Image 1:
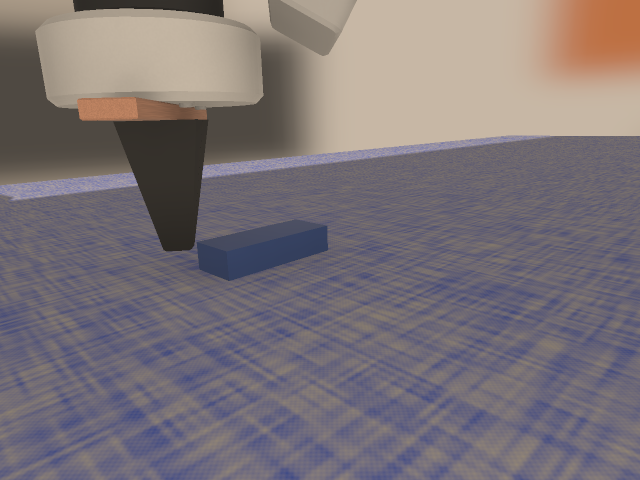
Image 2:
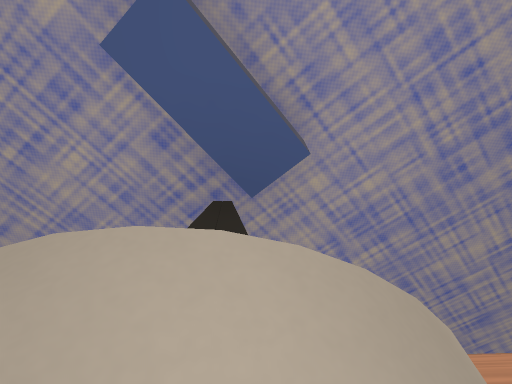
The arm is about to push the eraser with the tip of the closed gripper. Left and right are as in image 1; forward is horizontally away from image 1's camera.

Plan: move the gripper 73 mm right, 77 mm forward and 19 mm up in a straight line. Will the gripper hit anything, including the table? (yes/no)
no
